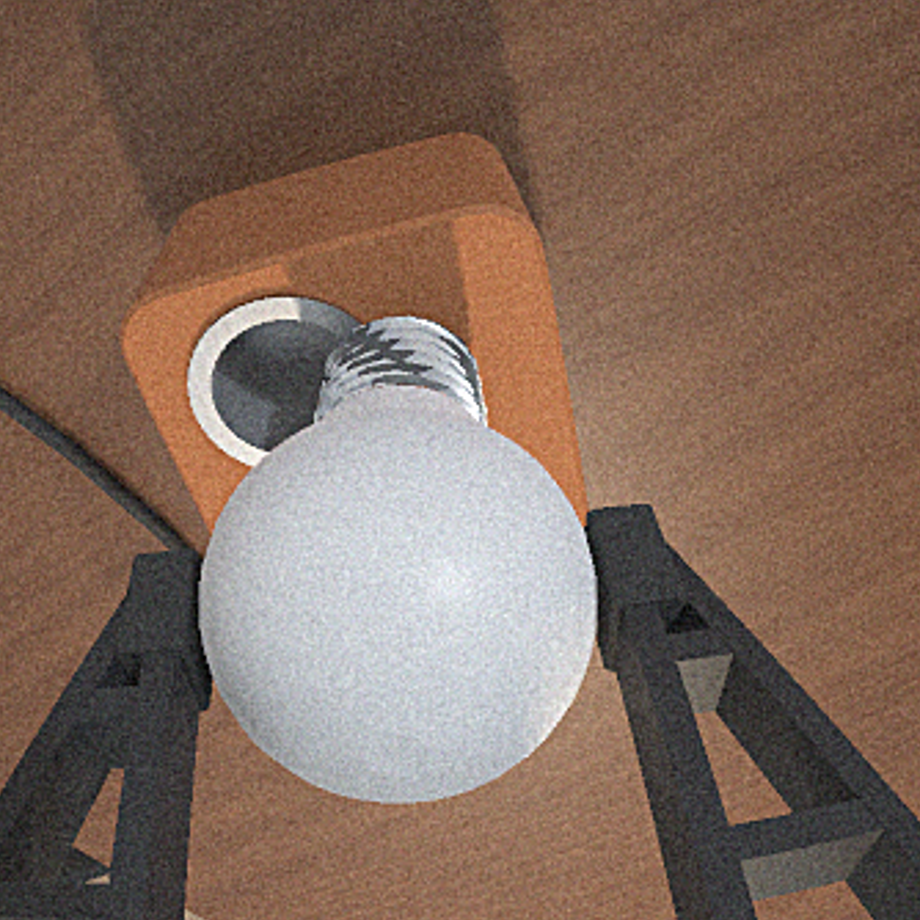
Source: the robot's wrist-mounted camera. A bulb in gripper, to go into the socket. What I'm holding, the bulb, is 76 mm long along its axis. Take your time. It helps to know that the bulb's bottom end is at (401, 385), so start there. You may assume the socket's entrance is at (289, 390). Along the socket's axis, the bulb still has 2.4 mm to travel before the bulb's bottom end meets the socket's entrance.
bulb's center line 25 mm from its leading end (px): (400, 466)
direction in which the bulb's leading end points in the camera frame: [-0.01, -0.57, 0.82]
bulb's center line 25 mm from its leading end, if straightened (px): (406, 476)
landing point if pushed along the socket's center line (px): (400, 377)
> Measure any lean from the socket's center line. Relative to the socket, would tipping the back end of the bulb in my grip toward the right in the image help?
Yes
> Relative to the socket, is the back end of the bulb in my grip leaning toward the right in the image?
No
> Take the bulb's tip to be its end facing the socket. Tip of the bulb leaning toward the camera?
No
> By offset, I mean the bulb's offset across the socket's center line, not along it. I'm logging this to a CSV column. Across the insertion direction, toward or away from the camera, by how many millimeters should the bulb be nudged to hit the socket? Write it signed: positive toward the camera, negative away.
-3.4
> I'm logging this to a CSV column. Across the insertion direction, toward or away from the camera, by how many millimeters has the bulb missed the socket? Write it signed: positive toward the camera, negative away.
3.4
